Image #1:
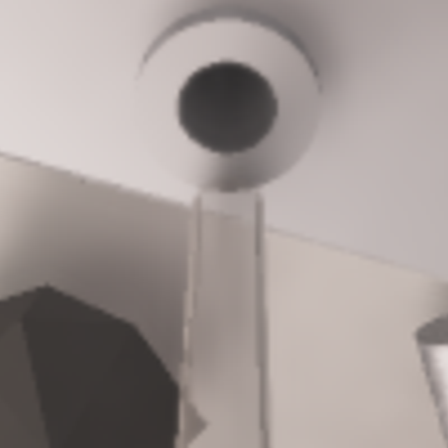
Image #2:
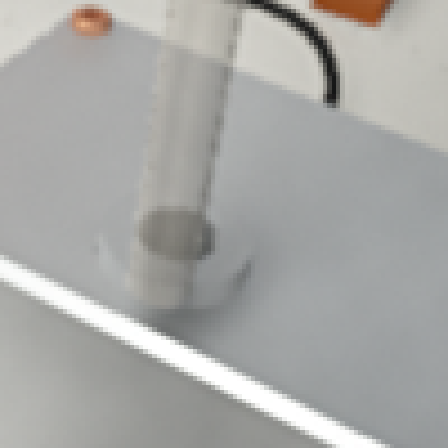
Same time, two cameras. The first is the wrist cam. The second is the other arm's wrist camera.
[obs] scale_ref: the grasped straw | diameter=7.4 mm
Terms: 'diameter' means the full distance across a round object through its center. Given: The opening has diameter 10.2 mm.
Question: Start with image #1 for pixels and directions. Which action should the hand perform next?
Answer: Shift the grasped straw 10.9 mm nearer to the camera. Then push it straight in.
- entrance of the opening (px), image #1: (227, 107)
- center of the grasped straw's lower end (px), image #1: (228, 208)
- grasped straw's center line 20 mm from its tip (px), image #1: (226, 309)
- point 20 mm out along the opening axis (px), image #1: (225, 197)
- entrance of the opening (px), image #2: (177, 234)
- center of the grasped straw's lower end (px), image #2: (159, 284)
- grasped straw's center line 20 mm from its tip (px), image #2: (182, 144)
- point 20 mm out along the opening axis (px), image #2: (201, 97)
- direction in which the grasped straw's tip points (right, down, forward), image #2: [-0.08, 0.73, 0.68]
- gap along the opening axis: 0.9 mm
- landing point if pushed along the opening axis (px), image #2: (158, 290)
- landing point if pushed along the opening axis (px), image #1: (228, 204)
